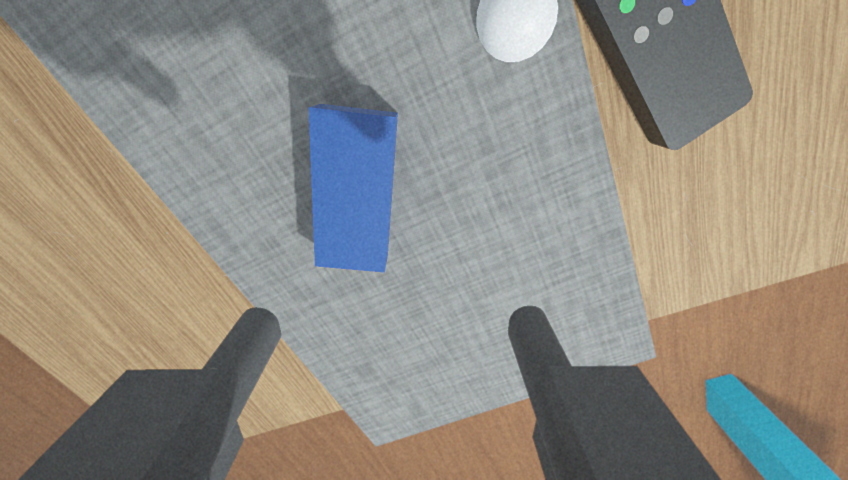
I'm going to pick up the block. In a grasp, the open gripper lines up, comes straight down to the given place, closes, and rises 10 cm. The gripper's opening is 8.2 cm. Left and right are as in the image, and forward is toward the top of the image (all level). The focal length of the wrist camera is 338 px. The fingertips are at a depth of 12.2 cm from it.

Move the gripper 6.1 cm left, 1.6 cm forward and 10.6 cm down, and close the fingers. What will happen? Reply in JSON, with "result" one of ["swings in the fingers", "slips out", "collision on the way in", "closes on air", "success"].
{"result": "collision on the way in"}

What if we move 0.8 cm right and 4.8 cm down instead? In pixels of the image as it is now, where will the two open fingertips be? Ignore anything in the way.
[333, 259] and [501, 258]

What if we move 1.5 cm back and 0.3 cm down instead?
[290, 350] and [502, 348]
